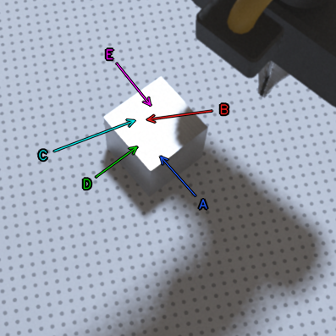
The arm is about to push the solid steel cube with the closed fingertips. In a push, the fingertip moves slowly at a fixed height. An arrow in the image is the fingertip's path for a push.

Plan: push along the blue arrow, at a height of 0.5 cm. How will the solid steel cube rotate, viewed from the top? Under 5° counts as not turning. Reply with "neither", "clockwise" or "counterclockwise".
neither
